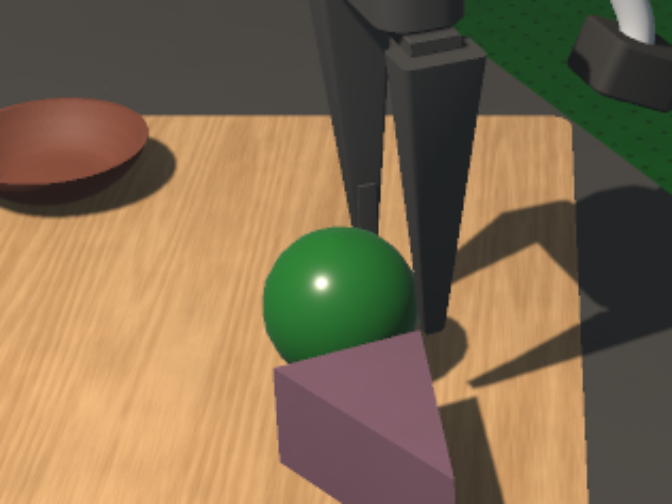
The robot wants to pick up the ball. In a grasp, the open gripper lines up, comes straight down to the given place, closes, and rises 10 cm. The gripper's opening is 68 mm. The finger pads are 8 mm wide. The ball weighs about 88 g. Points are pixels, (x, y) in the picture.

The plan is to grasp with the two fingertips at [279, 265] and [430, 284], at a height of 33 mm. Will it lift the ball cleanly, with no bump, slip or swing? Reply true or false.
false
